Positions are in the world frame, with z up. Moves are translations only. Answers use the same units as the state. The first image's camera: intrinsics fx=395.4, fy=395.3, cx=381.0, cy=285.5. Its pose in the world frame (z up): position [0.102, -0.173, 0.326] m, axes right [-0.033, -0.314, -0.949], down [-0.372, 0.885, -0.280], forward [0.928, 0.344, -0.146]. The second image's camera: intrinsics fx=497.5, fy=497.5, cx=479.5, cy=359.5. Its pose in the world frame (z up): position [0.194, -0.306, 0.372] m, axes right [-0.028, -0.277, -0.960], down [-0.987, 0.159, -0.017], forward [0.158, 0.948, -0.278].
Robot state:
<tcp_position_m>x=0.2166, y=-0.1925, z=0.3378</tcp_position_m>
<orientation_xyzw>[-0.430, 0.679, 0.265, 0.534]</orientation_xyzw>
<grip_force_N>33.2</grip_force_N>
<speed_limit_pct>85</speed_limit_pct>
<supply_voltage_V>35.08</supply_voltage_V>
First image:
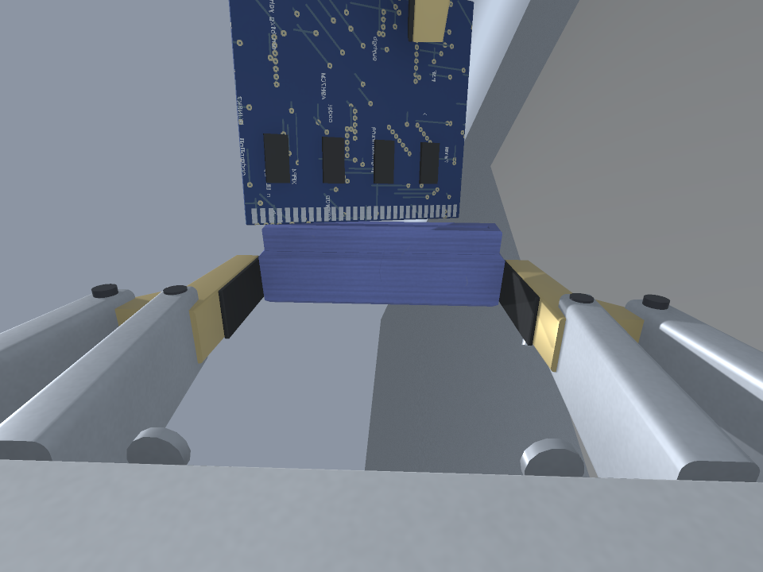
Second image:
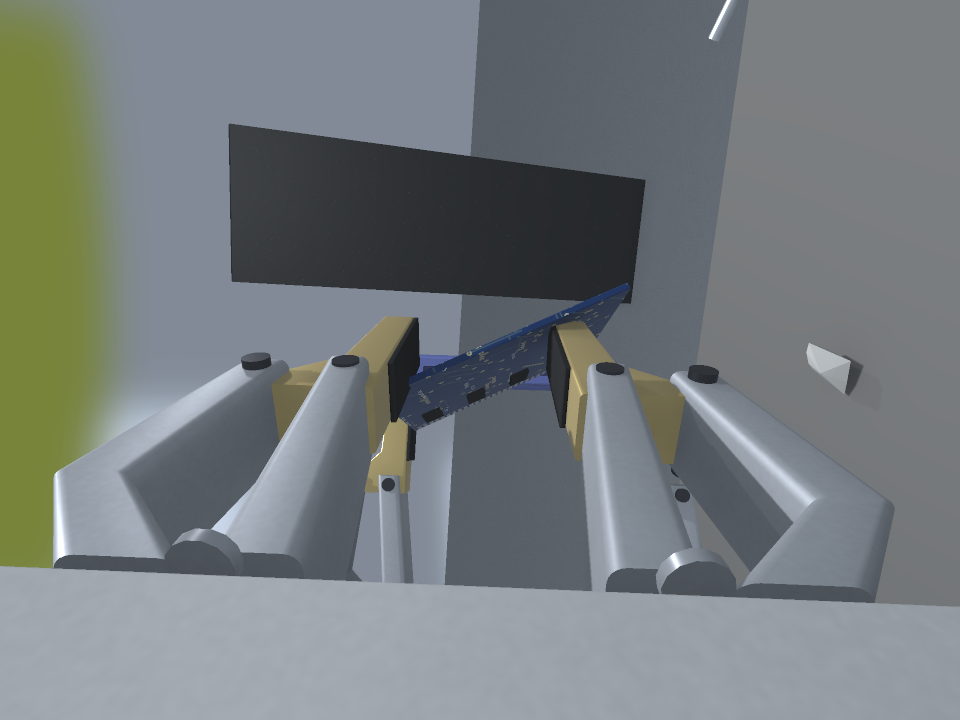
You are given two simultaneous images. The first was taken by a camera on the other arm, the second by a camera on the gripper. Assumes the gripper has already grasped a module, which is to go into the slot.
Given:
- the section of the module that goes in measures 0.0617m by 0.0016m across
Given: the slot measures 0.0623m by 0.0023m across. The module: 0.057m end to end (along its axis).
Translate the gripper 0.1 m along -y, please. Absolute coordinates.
x=0.2166, y=-0.2925, z=0.3378
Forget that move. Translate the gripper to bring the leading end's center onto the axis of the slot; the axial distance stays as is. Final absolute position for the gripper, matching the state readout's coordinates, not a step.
x=0.2229, y=-0.1946, z=0.3331
